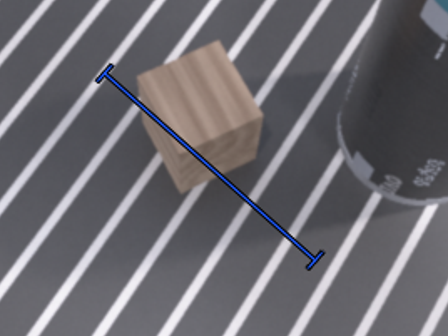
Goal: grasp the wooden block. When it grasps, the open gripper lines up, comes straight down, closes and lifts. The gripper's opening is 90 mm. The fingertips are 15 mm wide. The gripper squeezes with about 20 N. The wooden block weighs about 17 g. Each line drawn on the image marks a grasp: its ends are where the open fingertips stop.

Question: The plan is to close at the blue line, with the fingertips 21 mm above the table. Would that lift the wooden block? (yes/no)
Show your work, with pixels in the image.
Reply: Open fingertips: (104, 73) and (315, 260)
Way in: clear.
The fingers overlap it by 13 mm from their tips.
Width at the pads: 29 mm
Once gripped, the pads press on it head-on.
Weight: about 17 g
Center of mass: (199, 119), 11 mm horizontally from the middle of where it's gripped
The pads can hold that.
Answer: yes
